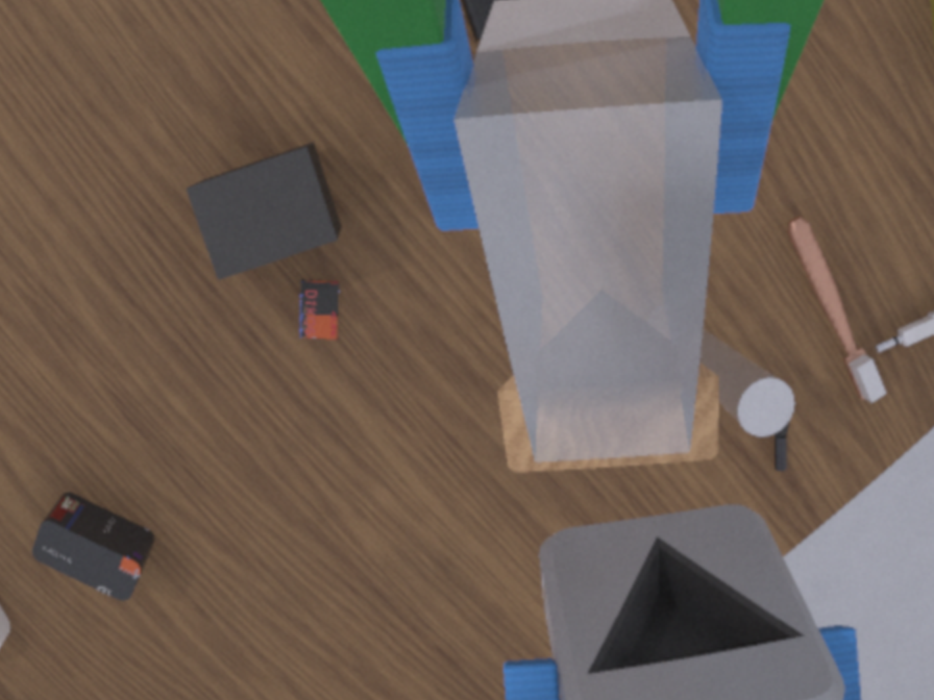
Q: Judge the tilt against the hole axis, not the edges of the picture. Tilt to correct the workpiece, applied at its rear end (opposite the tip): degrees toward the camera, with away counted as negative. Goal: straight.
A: -4°

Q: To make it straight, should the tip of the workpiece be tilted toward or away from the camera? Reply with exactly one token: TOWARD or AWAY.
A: TOWARD

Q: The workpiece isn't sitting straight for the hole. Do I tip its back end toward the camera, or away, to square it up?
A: Away

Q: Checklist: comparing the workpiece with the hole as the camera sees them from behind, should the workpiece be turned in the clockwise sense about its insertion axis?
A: No

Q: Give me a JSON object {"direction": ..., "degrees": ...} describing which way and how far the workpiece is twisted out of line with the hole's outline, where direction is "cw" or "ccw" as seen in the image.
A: {"direction": "cw", "degrees": 8}

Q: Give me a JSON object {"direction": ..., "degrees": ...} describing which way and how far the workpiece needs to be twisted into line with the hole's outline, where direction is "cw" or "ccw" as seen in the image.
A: {"direction": "ccw", "degrees": 8}

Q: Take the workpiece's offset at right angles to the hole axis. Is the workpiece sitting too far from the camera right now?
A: Yes

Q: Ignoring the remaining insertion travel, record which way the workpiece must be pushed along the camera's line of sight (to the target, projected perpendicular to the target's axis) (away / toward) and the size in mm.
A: Toward, 13 mm

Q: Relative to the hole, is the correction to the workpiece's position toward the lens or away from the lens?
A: Toward the lens

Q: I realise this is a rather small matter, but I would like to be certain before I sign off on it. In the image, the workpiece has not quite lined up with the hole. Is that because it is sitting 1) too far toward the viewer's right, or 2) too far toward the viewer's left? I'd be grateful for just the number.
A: 2

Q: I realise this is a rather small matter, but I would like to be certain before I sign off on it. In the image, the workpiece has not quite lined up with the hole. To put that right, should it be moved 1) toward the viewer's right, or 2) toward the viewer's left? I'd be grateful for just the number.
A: 1
